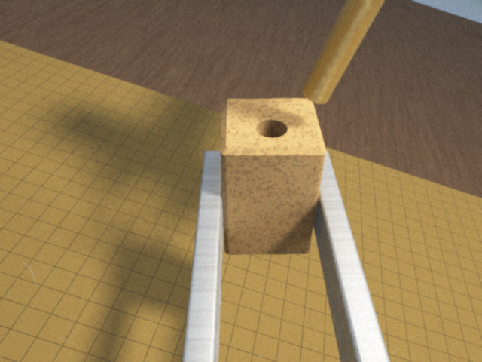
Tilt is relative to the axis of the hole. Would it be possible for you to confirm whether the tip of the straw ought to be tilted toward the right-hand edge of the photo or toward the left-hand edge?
It ought to be tilted toward the right-hand edge.
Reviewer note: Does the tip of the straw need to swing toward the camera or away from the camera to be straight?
The tip needs to swing 5° toward the camera.
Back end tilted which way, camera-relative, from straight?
Toward the camera.
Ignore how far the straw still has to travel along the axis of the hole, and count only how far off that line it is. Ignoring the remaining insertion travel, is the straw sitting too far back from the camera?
Yes.
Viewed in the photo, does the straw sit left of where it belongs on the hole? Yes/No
No
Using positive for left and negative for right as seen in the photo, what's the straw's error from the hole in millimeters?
-10.4 mm
